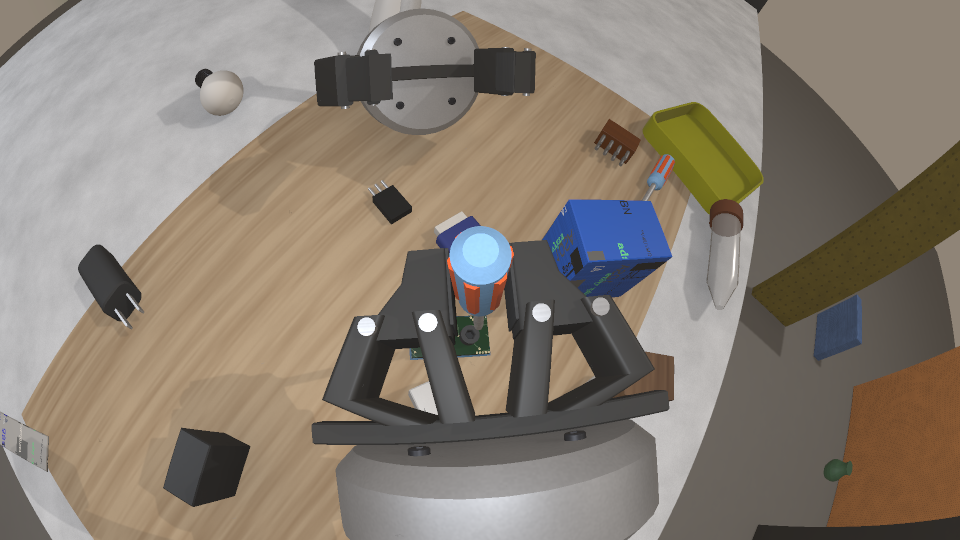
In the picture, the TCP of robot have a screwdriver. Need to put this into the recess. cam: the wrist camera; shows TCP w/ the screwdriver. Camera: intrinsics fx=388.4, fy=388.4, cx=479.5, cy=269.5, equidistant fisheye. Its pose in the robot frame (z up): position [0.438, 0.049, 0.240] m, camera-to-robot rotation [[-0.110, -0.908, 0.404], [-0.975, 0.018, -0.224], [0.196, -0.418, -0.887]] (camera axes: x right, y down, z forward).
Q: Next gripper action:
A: Tilt the screwdriver's tail end 11.3° to the right and 3.3° toward the top of the picture, pivoting on its tip. Then guide it straight in.
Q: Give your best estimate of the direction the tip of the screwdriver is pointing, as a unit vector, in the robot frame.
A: [0.12, -0.20, -0.97]
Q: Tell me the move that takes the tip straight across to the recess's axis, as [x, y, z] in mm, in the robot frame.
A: [0.0, 0.0, 0.0]
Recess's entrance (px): (470, 334)
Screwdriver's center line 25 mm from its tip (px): (478, 317)
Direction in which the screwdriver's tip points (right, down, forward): [-0.01, 0.29, 0.96]
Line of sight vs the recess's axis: 14.9°
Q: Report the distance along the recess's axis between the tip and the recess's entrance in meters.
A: Unclear when looking along the axis: about 0.0160 to 0.0380 m. A look from the side would help.
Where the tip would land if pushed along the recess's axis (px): (470, 334)
